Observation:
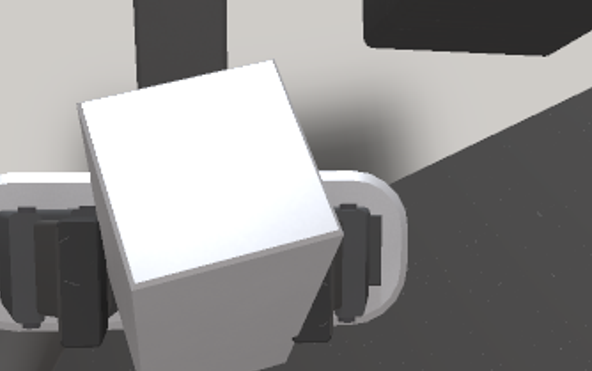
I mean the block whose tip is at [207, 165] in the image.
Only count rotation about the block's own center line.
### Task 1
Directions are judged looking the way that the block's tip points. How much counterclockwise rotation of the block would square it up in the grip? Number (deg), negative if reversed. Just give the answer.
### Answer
15
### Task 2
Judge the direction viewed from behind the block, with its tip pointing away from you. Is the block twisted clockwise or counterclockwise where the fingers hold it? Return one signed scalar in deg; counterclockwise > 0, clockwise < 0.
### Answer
-15
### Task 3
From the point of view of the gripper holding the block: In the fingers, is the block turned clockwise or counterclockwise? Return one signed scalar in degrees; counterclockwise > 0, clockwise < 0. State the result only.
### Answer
-15
